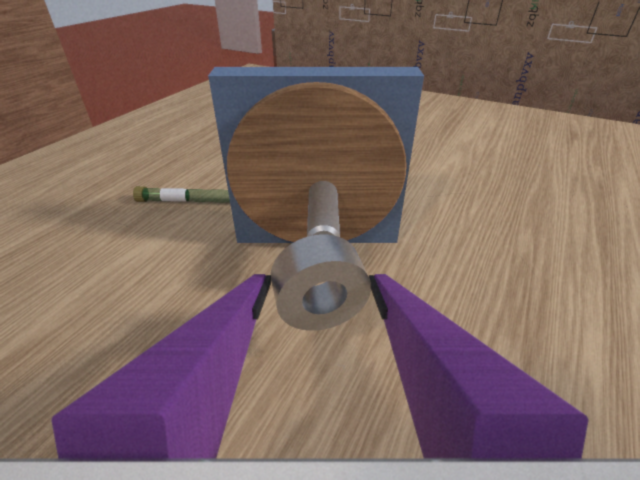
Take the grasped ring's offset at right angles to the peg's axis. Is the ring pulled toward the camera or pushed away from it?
pulled
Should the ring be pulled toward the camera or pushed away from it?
pushed
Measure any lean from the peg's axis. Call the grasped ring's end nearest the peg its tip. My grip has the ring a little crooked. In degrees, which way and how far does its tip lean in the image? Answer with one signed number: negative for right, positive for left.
14°
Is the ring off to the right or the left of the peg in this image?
The left
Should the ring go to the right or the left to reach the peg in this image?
The right
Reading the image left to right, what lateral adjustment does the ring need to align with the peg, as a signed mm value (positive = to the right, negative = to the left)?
+4 mm
